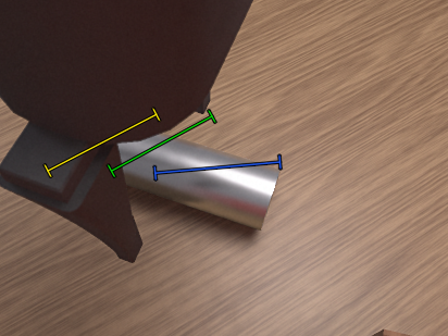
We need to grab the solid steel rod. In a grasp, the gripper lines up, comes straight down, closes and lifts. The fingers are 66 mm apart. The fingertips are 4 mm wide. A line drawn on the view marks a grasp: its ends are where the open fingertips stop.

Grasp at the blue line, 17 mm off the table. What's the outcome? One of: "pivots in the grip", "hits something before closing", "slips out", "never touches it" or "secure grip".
hits something before closing
